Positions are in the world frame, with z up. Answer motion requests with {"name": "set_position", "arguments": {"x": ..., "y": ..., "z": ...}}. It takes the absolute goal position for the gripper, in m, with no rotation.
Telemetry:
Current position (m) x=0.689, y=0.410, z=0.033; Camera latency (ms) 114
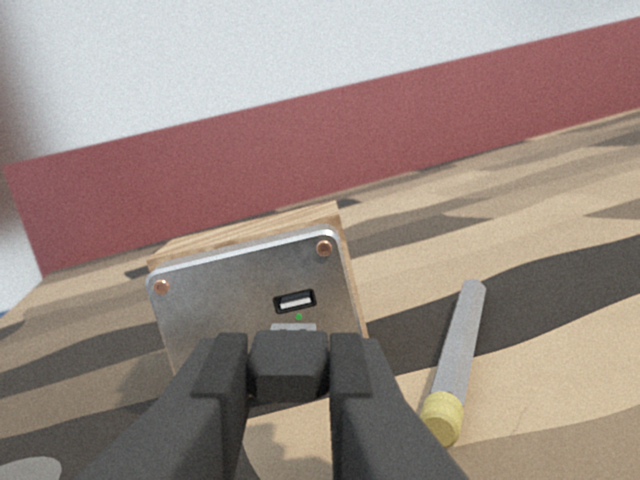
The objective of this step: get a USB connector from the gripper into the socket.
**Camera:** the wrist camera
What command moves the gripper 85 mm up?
{"name": "set_position", "arguments": {"x": 0.689, "y": 0.410, "z": 0.118}}
